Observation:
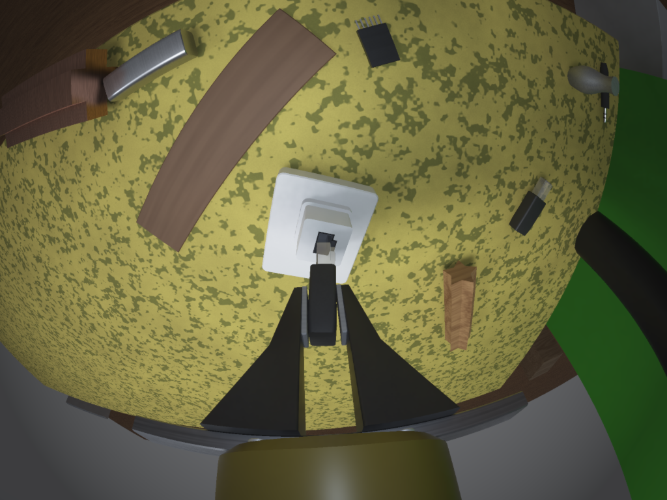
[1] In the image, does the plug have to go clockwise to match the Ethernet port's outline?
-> Yes.
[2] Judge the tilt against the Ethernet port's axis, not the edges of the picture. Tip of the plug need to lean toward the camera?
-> No
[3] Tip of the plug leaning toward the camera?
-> Yes
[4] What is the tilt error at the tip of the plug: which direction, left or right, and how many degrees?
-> Right, 4°
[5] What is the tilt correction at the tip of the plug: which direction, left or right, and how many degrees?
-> Left, 4°
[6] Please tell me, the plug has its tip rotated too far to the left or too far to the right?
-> Too far to the right.
